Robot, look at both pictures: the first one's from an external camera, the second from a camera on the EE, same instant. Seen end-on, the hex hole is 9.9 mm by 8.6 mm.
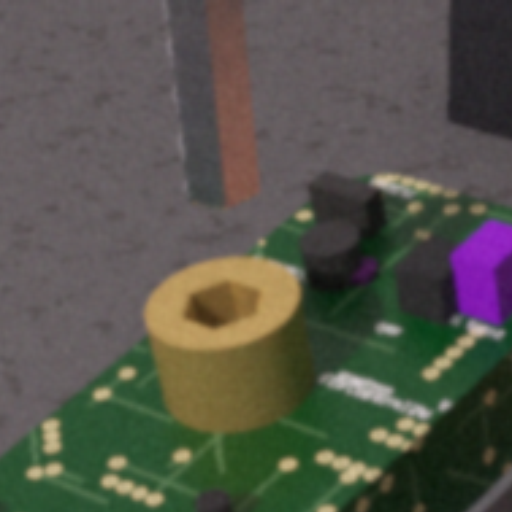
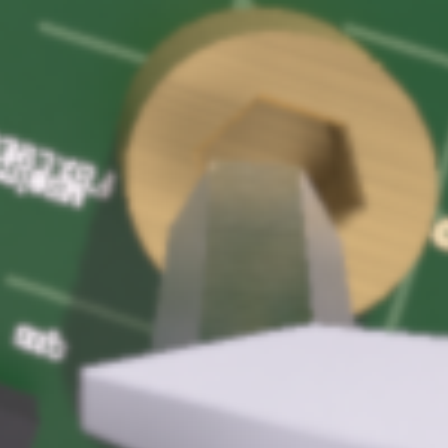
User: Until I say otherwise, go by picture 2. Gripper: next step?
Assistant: Tilt the held Allen key's tail end 5° right, pivoting on its tip. Turn it 16° clockwise, as seen from its tail end. Move the held Allen key 2.9 mm right. Then push it straight in.
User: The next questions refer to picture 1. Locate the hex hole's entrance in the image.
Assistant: (222, 302)
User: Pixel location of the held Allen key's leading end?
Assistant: (222, 190)
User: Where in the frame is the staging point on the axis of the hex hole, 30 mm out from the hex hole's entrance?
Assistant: (173, 74)
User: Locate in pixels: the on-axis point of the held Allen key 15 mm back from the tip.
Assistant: (210, 72)
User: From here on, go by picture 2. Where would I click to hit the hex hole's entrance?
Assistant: (279, 180)
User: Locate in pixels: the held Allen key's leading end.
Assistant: (254, 232)
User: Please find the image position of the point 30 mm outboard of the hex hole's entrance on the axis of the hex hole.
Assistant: (342, 289)
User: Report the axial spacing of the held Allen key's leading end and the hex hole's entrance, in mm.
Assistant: 15.4 mm
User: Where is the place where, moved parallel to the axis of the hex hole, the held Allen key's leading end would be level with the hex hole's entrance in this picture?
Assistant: (230, 181)
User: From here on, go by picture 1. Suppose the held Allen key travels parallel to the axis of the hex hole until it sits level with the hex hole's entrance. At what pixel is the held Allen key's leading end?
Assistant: (245, 303)
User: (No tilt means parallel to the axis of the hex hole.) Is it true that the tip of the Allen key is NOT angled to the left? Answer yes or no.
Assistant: no
